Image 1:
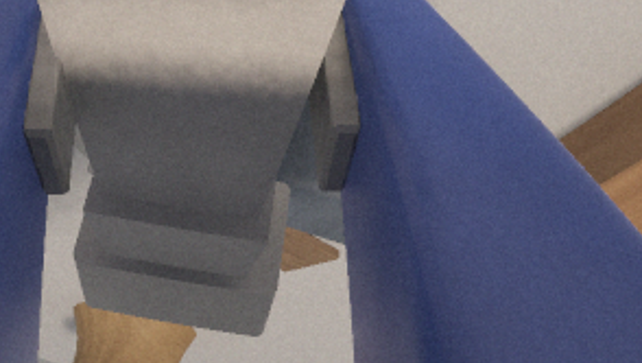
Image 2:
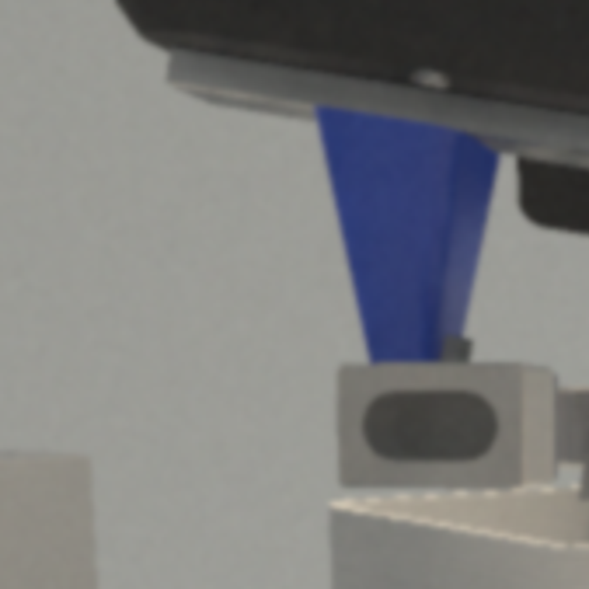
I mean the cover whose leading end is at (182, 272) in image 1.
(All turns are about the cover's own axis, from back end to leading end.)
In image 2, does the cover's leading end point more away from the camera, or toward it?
toward

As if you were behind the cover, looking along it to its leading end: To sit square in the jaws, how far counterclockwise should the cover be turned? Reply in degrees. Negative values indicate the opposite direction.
10
